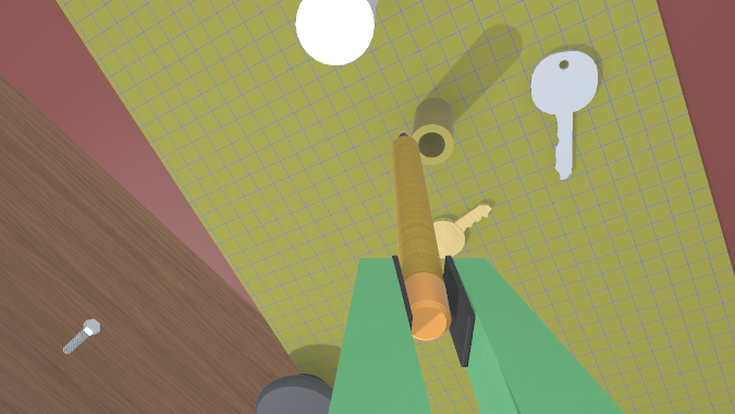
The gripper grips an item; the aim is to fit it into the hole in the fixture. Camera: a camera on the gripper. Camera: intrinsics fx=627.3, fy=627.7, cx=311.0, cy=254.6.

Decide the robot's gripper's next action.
Swing the item's tail end 5° to the left and 3° away from the viewer, pivoting on its leading end. Shift the item 0.0121 m to the right and 0.0119 m away from the viewer. Then push it straight in.
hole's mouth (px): [431, 145]
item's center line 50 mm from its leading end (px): [408, 178]
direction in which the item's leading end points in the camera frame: [0.09, -0.46, 0.88]
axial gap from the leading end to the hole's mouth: 0.0213 m
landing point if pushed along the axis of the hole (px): [406, 115]
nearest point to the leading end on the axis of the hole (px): [430, 164]
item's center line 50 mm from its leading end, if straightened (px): [392, 184]
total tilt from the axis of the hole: 6°
